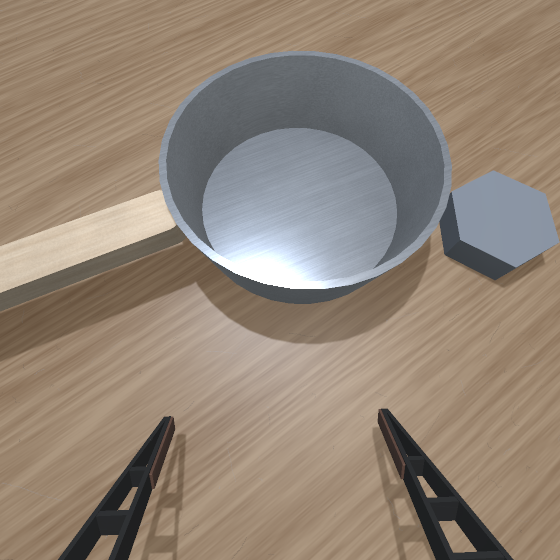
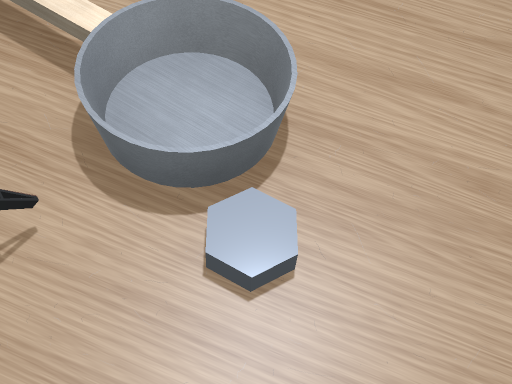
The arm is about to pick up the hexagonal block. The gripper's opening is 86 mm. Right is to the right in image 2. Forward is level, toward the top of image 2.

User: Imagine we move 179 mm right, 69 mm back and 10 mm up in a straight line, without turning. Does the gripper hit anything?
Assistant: Yes
